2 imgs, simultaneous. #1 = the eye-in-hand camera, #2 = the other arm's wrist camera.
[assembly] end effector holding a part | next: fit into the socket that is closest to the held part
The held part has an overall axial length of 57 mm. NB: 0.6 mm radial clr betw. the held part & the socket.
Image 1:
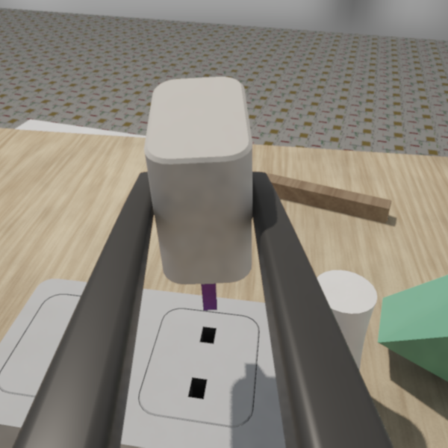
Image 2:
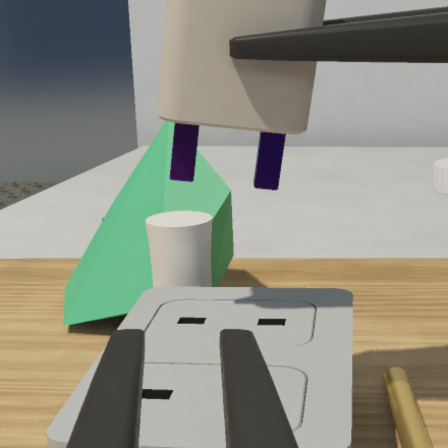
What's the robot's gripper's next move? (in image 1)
Swing the part's top 3° right and 8° to the far side, pivoting on its leading end. Twist it 9° clockwise, as seen from its top. Move the part 2 mm left and 1 mm to the near side. Then slide it straight in.
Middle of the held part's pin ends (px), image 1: [209, 272]
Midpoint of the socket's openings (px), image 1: [203, 360]
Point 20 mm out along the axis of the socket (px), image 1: [203, 316]
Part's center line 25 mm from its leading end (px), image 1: [205, 211]
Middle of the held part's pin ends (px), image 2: [223, 183]
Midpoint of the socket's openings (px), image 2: [231, 321]
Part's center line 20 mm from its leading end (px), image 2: [232, 106]
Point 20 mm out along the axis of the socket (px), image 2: [229, 250]
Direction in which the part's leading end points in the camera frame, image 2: [-0.10, 0.92, 0.39]
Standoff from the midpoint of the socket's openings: 38 mm
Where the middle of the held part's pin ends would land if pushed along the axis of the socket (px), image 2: [228, 318]
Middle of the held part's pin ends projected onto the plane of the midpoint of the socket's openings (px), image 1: [208, 358]
